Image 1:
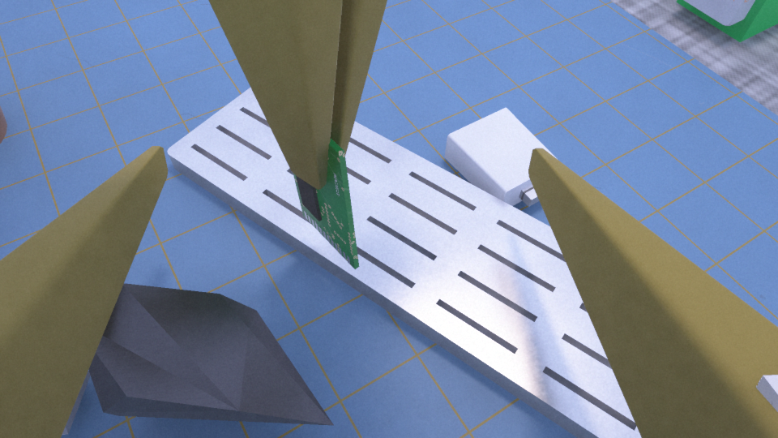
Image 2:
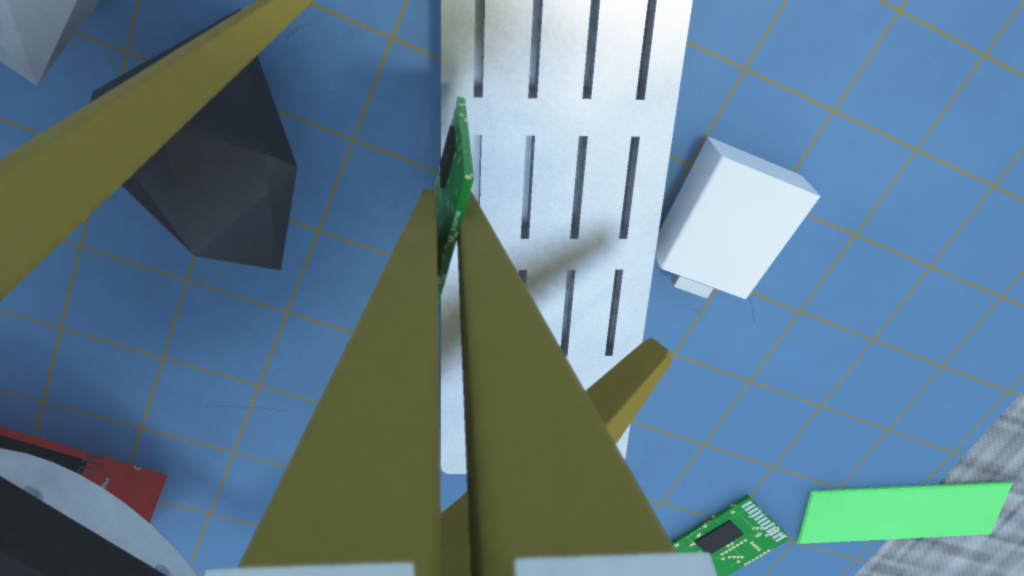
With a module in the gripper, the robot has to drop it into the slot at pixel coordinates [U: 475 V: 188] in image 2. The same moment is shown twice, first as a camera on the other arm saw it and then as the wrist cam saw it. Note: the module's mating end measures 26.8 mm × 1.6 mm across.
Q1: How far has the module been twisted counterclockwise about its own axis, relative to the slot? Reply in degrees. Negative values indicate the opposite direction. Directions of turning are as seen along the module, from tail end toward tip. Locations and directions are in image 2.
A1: -14
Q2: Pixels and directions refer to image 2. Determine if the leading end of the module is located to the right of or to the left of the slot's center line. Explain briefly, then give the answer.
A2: Tip at (446, 154), slot at (475, 188)
Gap along the axis ≈ 10.5 mm
Pushed straight in, it lands at (445, 137)
Its miss has a component of 26.4 px left
Scale that way ≈ 4.23 px/mm
Offset = 26.4 / 4.23 = 6.2 mm
Final answer: Left
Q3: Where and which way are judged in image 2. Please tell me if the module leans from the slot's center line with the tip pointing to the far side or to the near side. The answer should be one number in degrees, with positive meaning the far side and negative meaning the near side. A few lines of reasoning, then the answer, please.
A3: If it were straight, the module would be seen about 22° from end-on
It's seen about 19° from end-on
Its tail end leans 22 - 19 = 3° to the near side, so its tip points to the far side
Final answer: 3
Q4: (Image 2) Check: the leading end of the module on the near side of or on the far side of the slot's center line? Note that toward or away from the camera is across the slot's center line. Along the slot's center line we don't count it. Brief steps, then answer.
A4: Image 2: tip at (446, 154), slot at (475, 188)
Image 1: tip at (330, 240), slot at (378, 263)
Let g be the gap along the axis, d the offset away from image 2's camera, and s the offset to the right in image 2
s ≈ -6.3 mm
In image 2 it looks -8.2 mm out along the axis: 0.41 g + 0.91 d + 0.03 s = -8.2
In image 1 it looks 7.1 mm out along the axis: 0.52 g - 0.45 d + 0.72 s = 7.1
Solving: g = 10.6 mm, d = -13.6 mm
Final answer: Near side
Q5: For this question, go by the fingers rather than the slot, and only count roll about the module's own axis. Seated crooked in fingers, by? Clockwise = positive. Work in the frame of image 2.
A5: +14°
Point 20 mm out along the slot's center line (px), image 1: (378, 227)
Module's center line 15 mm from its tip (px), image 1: (324, 210)
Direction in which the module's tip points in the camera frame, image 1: [0.02, 0.62, 0.78]
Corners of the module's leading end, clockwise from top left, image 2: (457, 95), (464, 97), (435, 209), (428, 208)
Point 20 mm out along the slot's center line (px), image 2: (480, 226)
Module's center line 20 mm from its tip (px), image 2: (447, 187)
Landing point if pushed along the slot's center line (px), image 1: (332, 258)
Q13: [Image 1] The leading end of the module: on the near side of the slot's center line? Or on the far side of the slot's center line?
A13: Far side
